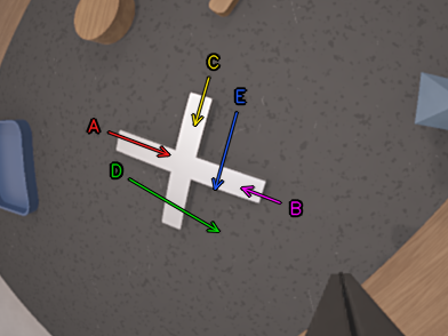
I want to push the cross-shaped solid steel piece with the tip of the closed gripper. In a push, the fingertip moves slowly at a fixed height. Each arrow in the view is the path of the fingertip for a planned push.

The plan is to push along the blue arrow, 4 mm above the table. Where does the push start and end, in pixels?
From (236, 112) to (215, 188)

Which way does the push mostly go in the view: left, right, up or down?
down

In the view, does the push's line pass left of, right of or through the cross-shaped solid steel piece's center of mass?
Right of it

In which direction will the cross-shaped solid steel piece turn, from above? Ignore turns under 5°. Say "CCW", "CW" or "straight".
CW
